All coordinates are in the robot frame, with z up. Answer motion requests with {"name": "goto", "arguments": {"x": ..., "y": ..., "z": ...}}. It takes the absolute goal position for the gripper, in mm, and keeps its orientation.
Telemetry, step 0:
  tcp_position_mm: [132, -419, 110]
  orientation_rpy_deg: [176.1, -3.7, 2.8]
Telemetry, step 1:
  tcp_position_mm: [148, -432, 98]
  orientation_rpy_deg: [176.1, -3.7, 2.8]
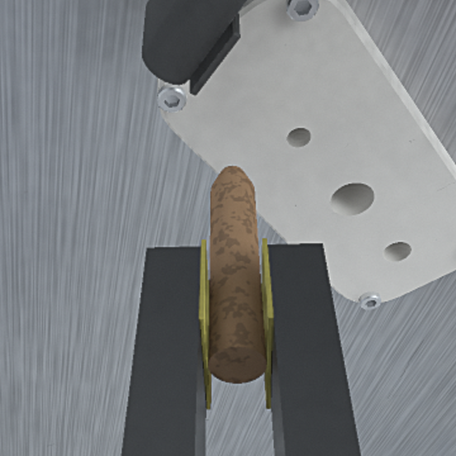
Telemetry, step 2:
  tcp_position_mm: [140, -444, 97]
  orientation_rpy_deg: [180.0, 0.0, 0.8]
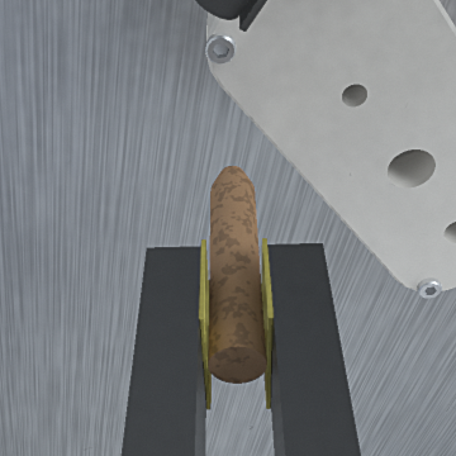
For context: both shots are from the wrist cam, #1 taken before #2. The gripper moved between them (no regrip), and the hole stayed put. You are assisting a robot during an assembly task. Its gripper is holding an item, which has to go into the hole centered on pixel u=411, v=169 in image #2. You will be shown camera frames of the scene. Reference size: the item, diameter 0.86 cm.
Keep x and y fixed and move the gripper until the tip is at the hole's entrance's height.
{"name": "goto", "arguments": {"x": 140, "y": -444, "z": 88}}
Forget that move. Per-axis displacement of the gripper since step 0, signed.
[8, -25, -13]
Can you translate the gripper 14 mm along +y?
{"name": "goto", "arguments": {"x": 140, "y": -430, "z": 97}}
